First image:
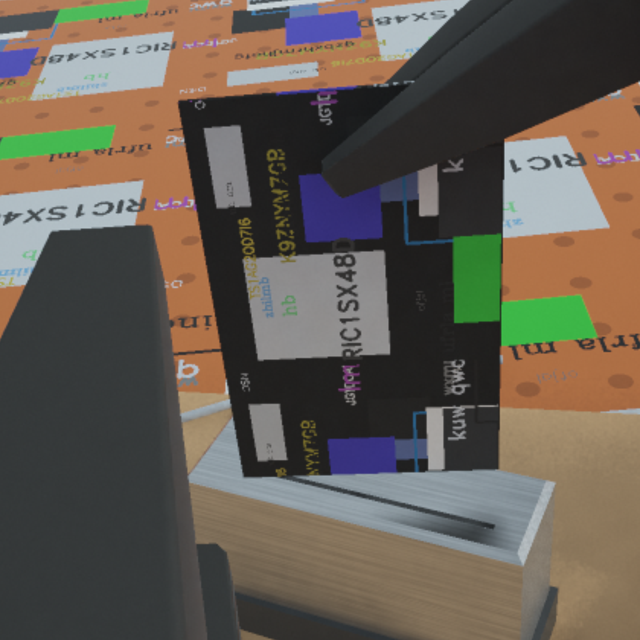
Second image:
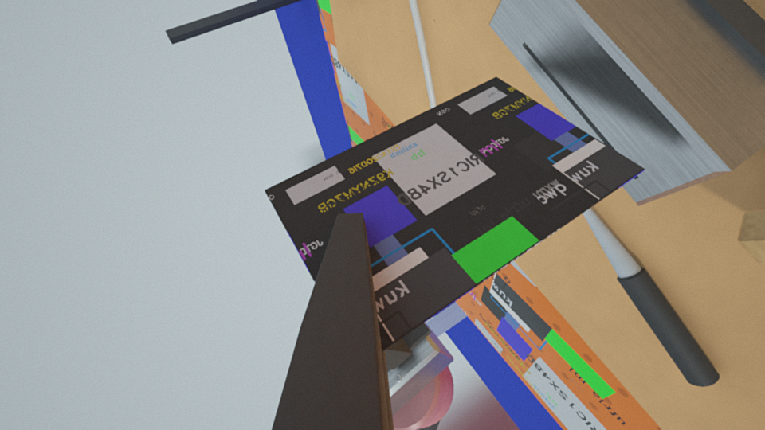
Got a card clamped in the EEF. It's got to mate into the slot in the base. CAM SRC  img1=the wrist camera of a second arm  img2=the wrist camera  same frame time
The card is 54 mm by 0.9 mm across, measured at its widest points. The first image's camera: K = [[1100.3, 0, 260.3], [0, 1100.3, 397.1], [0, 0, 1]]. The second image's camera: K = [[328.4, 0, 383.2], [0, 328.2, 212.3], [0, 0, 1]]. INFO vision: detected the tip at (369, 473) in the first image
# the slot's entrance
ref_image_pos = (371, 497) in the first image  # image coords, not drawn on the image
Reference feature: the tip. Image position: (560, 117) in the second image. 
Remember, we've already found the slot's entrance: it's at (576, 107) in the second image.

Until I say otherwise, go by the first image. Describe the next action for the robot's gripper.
Roll the card 21.2 degrees clockwise, as seen from its rear end. Then slide it straight in.
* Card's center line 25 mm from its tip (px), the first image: (361, 380)
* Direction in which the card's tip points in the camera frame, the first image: [0.12, 0.78, 0.61]
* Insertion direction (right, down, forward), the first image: [0.12, 0.78, 0.61]
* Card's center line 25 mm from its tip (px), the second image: (498, 152)
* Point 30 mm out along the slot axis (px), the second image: (504, 148)
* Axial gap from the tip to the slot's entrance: 7 mm
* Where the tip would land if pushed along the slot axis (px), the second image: (576, 107)
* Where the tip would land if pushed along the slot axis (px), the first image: (371, 497)
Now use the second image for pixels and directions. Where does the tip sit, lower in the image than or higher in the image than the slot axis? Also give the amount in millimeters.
0 mm
